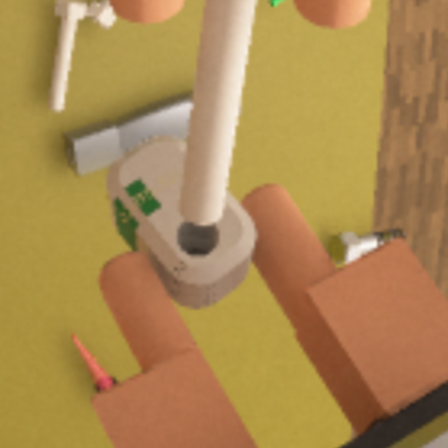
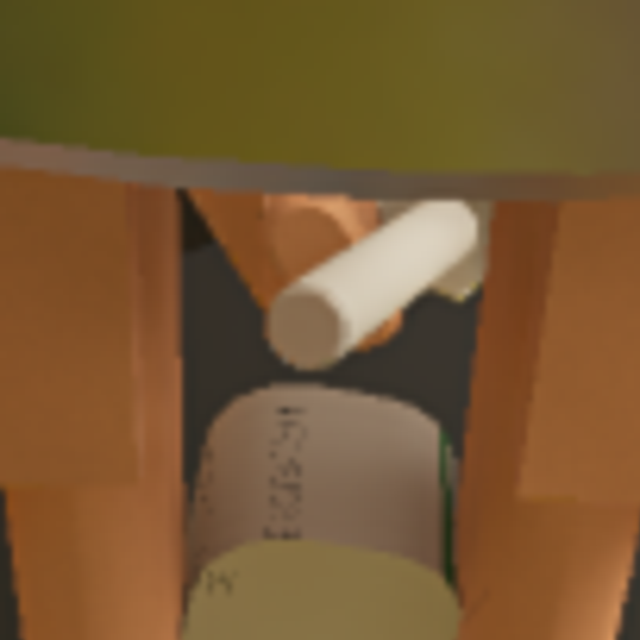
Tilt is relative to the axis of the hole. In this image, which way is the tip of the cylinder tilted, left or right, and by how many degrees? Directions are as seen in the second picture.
Left, 17.4 degrees
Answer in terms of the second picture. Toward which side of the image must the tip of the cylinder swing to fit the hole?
Right
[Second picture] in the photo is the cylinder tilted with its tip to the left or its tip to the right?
left
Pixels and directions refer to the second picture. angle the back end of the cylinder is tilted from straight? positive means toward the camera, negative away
-23.6°
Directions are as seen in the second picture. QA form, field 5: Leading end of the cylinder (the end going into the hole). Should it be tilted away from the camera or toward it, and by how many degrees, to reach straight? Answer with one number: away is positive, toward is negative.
23.6°
